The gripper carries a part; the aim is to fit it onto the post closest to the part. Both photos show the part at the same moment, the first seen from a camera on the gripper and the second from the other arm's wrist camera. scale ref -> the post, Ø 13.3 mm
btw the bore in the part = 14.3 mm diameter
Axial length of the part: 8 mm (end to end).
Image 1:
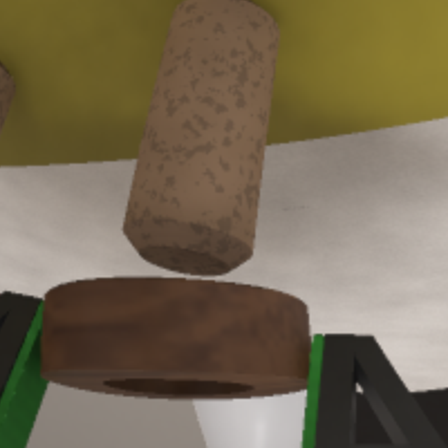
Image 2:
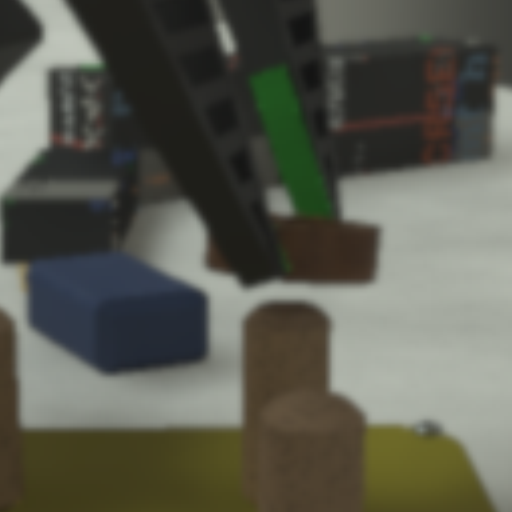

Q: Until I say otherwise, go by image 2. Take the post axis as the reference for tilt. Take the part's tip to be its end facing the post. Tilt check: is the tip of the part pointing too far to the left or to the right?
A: left
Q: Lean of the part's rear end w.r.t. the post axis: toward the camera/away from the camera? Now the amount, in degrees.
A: 7 deg away
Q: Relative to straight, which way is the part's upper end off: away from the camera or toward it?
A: Its upper end is off away from the camera.
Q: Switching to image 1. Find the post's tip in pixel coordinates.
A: (184, 262)
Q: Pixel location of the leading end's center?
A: (176, 309)
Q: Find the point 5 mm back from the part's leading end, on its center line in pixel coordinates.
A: (177, 358)
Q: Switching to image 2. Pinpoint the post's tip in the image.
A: (287, 306)
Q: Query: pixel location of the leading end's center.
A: (289, 274)
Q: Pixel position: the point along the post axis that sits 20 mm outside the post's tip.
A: (289, 173)
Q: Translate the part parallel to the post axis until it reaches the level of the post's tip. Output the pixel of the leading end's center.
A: (289, 307)
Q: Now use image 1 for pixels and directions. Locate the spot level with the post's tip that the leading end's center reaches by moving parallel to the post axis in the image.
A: (182, 262)
